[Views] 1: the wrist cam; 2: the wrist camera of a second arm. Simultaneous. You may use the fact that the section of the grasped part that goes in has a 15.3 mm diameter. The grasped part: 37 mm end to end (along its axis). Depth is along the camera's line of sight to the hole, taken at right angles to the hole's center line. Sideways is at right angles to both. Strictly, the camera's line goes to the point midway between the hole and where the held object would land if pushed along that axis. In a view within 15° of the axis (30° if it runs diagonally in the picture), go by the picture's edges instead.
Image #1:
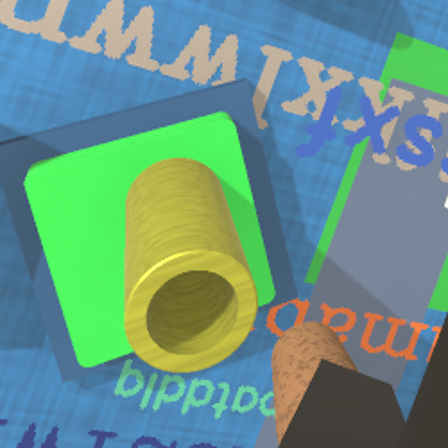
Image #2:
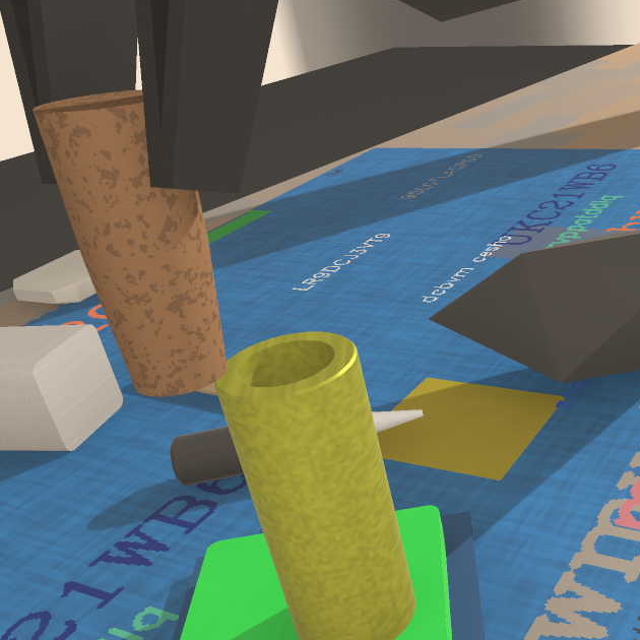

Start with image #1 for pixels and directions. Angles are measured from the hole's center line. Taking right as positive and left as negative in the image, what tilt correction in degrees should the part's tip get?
-3°
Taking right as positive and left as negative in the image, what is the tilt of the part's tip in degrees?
3°
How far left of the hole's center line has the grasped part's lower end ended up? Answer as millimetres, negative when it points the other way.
-16.3
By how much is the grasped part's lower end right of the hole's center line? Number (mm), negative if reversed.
16.3
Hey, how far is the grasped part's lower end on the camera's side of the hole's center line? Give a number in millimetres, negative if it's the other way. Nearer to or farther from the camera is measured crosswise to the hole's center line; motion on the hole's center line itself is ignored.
-11.0
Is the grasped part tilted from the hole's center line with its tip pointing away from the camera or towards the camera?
Away
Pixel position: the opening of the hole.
x=193, y=312
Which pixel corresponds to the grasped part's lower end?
x=306, y=355
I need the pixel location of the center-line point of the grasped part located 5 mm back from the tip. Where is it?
x=311, y=370
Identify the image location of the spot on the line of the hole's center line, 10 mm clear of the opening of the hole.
x=198, y=342
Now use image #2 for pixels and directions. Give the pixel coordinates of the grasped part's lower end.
x=181, y=376
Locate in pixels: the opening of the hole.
x=285, y=362
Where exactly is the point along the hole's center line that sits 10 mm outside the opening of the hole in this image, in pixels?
x=270, y=306
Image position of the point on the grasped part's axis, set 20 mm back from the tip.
x=143, y=237
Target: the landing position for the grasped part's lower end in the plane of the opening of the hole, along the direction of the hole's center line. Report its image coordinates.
x=199, y=426
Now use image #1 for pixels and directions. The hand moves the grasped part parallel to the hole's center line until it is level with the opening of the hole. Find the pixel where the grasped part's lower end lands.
x=296, y=331
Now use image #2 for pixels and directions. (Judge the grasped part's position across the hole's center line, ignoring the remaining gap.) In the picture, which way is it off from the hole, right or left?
left
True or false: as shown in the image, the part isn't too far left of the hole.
False
